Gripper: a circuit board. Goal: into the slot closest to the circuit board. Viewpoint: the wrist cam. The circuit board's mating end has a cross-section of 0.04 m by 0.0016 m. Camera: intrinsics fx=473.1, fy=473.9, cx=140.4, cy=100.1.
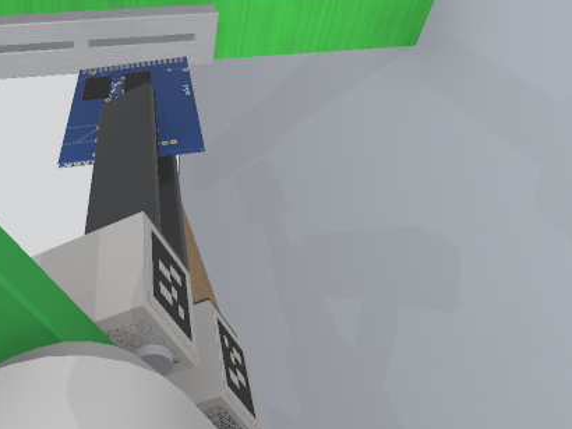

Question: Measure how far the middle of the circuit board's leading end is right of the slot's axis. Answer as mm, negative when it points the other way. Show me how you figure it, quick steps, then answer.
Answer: Leading end at [133, 64], slot at [142, 41]
Gap along the axis ≈ 12.2 mm
Pushed straight in, it lands at [129, 47]
Its miss has a component of 14.9 px left
Scale that way ≈ 2.55 px/mm
Offset = 14.9 / 2.55 = 5.8 mm
Answer: -5.8

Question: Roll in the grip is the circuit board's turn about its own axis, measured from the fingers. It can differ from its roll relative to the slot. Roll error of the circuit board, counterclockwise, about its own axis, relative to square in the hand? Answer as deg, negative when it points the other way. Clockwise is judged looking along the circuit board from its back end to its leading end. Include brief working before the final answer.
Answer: Across its leading end, its midline runs from [80, 71] to [186, 58]
Square in the fingers, that would run from [87, 87] to [180, 41]
So it's rolled about 21° clockwise
Answer: -21

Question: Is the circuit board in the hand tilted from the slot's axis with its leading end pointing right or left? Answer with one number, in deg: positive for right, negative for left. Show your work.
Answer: Leading end at [133, 64]
10 mm back along its center line: [132, 77]
If it were straight, that would be at [136, 80]
The difference has a component of 2.9 px left
At about 2.81 px/mm, that's 2.9 / 2.81 = 1.0 mm
Its back end leans asin(1.0 / 10) = 6° that way, so its leading end points right
Answer: 6

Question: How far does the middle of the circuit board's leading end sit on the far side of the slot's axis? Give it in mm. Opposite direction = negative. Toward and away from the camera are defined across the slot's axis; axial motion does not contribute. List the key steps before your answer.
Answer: Leading end at [133, 64], slot at [142, 41]
Gap along the axis ≈ 12.2 mm
Pushed straight in, it lands at [129, 47]
Its miss has a component of 3.2 px away from the camera
Scale that way ≈ 2.19 px/mm
Offset = 3.2 / 2.19 = 1.5 mm
Answer: 1.5

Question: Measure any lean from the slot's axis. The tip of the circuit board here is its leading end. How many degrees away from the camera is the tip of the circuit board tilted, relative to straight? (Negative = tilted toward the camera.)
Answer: 8°

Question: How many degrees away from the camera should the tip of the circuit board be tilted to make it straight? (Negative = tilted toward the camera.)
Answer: -8°

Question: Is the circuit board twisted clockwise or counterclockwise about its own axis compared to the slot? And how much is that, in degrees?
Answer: 8 degrees counterclockwise

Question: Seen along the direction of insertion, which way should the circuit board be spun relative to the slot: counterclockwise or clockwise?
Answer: It should be spun clockwise.
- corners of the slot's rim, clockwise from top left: [89, 41], [195, 34], [194, 41], [89, 47]
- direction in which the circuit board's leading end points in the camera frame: [0.00, -0.51, 0.86]
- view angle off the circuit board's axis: 26 degrees
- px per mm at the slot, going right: 2.6
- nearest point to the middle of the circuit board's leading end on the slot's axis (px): [147, 57]
